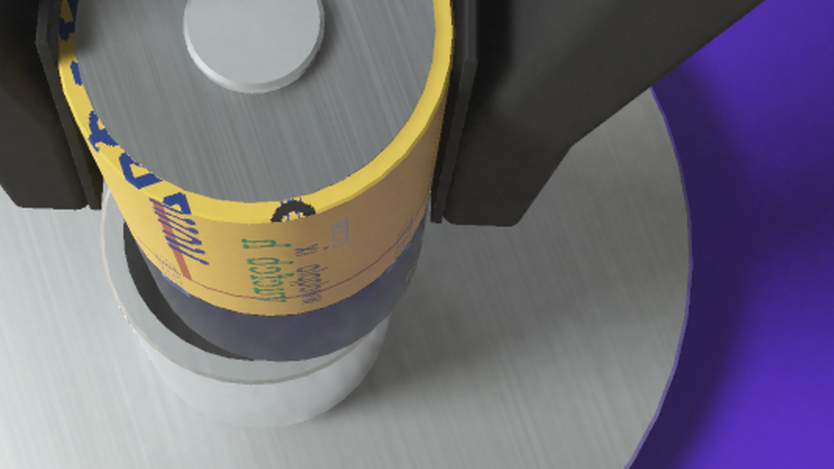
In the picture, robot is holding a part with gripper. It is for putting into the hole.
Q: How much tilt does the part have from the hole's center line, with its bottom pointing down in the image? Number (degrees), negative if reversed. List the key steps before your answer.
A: Bottom at [283, 225]
50 mm back along its center line: [254, 28]
If it were straight, that would be at [275, 50]
The difference has a component of 22.7 px up in the image
At about 14.76 px/mm, that's 22.7 / 14.76 = 1.5 mm
Its upper end leans asin(1.5 / 50) = 2° that way, so its bottom points down in the image
So: 2
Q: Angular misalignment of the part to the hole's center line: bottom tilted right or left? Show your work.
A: Bottom at [283, 225]
50 mm back along its center line: [254, 28]
If it were straight, that would be at [275, 50]
The difference has a component of 20.6 px left
At about 15.47 px/mm, that's 20.6 / 15.47 = 1.3 mm
Its upper end leans asin(1.3 / 50) = 1° that way, so its bottom points right
So: Right
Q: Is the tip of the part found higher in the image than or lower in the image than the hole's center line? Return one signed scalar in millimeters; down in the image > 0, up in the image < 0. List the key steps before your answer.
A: Bottom at [283, 225], hole at [254, 230]
Gap along the axis ≈ 16.0 mm
Pushed straight in, it lands at [285, 260]
Its miss has a component of 30.4 px down in the image
Scale that way ≈ 9.51 px/mm
Offset = 30.4 / 9.51 = 3.2 mm
So: 3.2
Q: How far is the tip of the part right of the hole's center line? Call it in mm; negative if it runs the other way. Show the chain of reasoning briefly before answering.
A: Bottom at [283, 225], hole at [254, 230]
Gap along the axis ≈ 16.0 mm
Pushed straight in, it lands at [285, 260]
Its miss has a component of 30.6 px right
Scale that way ≈ 9.73 px/mm
Offset = 30.6 / 9.73 = 3.1 mm
So: 3.1
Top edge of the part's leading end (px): [284, 93]
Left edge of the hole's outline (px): [123, 230]
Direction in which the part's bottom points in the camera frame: [0.01, 0.22, 0.97]
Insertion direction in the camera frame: [-0.01, 0.19, 0.98]
